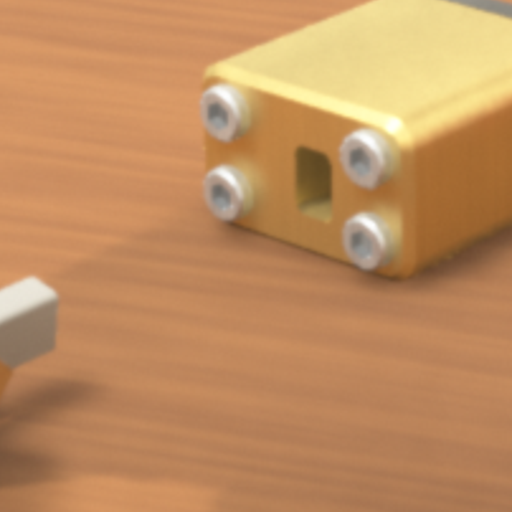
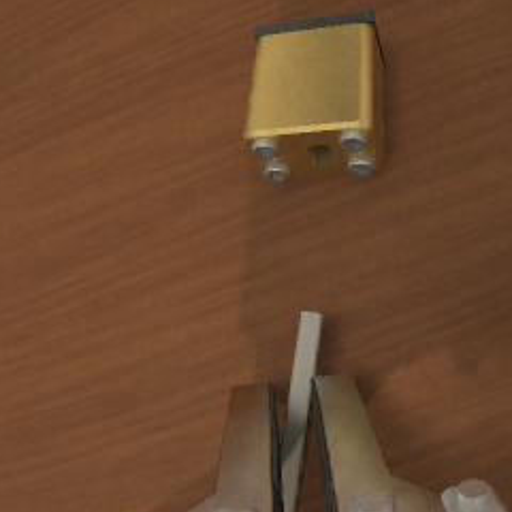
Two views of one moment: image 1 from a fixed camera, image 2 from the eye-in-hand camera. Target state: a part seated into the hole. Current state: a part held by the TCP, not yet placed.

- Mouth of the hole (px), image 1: (313, 183)
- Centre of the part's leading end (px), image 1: (43, 313)
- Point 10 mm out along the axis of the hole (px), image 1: (255, 210)
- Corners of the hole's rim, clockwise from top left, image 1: (294, 143), (331, 155), (332, 224), (296, 211)
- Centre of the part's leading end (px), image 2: (312, 317)
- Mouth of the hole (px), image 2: (322, 155)
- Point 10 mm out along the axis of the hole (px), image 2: (319, 188)
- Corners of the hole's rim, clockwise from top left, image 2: (306, 146), (329, 144), (337, 165), (315, 166)
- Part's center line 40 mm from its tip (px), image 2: (284, 499)
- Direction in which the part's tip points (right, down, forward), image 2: [0.18, -0.89, 0.41]
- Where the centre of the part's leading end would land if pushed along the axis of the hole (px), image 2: (324, 156)
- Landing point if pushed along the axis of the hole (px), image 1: (317, 186)
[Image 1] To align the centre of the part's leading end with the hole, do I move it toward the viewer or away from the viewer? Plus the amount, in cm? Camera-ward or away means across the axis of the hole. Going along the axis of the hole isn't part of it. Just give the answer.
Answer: Away, 0.04 cm
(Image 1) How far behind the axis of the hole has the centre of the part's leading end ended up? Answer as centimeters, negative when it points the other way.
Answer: -0.04
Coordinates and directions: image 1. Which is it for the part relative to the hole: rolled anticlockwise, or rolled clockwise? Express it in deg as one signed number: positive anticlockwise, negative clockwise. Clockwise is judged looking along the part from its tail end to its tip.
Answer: -12
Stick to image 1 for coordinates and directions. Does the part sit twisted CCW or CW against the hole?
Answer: It sits twisted 12° CW.
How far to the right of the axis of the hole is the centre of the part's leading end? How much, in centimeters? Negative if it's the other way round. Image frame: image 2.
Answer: 0.07
